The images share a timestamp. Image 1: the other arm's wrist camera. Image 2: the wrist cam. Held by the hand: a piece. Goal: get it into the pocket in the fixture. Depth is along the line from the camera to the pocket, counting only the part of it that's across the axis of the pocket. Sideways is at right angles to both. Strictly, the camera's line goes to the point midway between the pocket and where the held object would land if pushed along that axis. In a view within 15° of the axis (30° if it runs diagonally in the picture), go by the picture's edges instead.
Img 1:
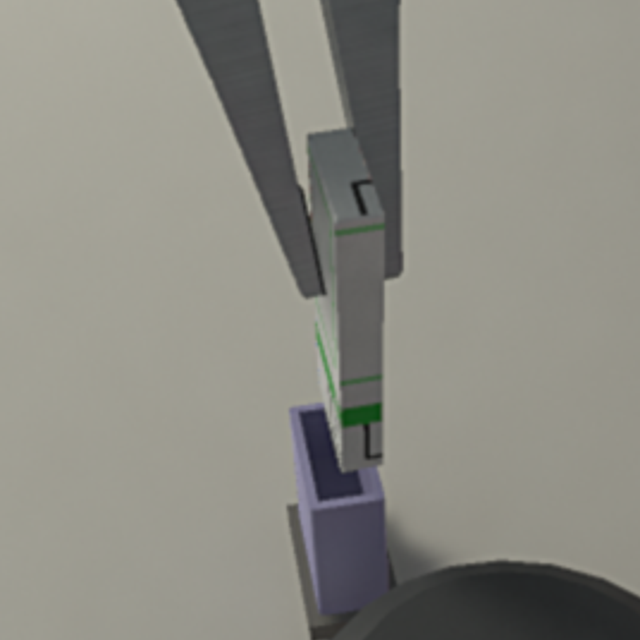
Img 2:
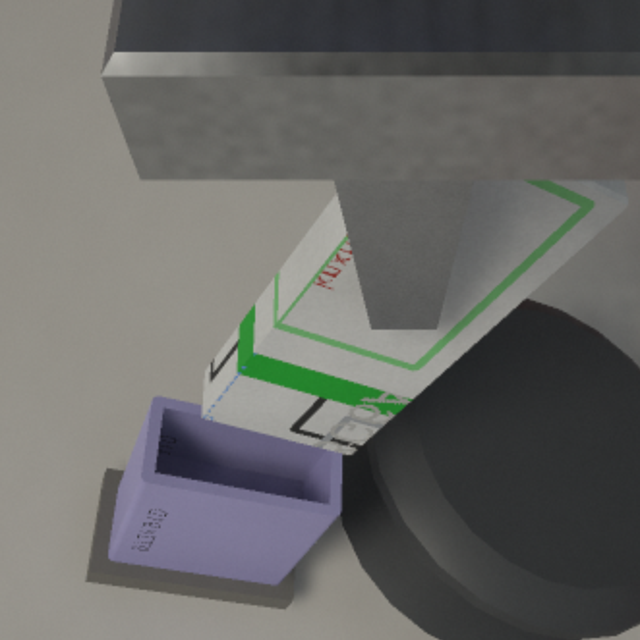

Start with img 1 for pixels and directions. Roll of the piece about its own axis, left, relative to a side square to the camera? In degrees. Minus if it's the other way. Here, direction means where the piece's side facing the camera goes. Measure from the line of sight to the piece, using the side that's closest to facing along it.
-11
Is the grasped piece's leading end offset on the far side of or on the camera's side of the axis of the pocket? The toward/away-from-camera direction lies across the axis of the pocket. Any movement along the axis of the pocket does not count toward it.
Camera's side
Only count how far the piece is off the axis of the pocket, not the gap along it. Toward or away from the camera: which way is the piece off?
Toward the camera
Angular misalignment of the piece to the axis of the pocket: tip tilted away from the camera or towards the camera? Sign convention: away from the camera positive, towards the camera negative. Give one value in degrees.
7
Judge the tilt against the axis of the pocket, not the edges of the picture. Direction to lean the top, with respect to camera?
Away from the camera.
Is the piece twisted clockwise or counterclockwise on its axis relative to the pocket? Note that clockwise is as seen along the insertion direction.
Counterclockwise
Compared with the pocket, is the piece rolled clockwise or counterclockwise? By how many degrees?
2° counterclockwise
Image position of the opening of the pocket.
(335, 450)
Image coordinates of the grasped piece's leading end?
(349, 423)
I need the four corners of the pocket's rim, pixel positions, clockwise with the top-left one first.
(298, 411), (350, 403), (374, 493), (317, 502)
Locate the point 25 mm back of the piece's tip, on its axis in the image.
(348, 353)
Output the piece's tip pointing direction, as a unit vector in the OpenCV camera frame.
[0.04, 0.69, 0.73]
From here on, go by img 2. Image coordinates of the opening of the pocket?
(247, 456)
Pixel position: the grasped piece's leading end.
(278, 415)
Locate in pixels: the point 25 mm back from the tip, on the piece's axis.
(340, 347)
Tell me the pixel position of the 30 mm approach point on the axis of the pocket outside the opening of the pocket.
(296, 376)
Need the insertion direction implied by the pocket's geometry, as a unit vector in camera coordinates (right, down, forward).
[-0.40, 0.45, 0.80]
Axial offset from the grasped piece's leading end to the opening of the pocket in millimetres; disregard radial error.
10.7 mm
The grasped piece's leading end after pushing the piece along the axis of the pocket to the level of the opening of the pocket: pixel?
(262, 442)
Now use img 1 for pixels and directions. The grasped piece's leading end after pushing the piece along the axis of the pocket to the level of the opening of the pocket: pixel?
(351, 455)
